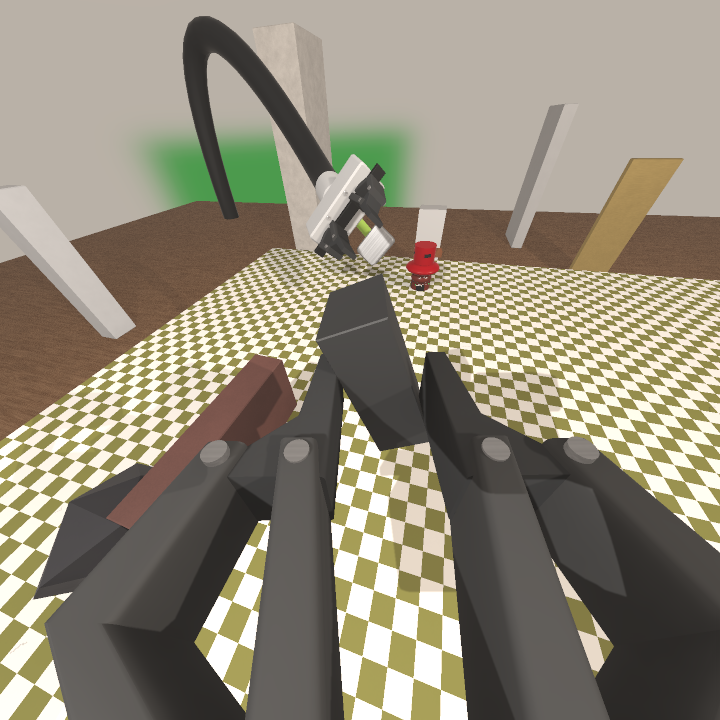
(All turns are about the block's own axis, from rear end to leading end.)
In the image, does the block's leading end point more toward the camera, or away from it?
Away

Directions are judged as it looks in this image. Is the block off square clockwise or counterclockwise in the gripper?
Counterclockwise

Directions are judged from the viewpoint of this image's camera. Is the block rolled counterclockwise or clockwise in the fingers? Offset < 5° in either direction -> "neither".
Counterclockwise
